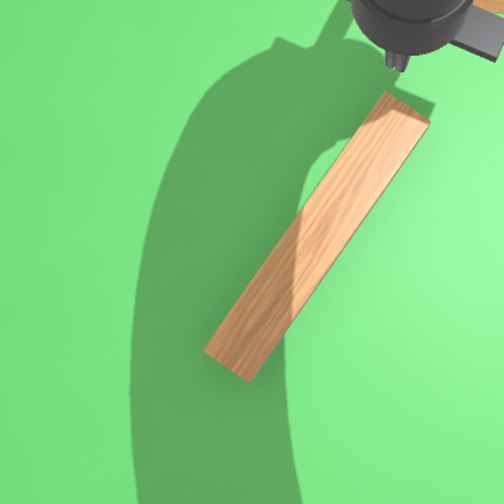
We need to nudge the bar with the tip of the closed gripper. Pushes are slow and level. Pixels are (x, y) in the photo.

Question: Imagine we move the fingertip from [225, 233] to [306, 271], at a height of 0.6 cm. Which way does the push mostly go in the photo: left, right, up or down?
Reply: right

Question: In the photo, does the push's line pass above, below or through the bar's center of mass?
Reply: Below it

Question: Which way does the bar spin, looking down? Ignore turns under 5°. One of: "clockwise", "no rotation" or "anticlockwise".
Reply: anticlockwise
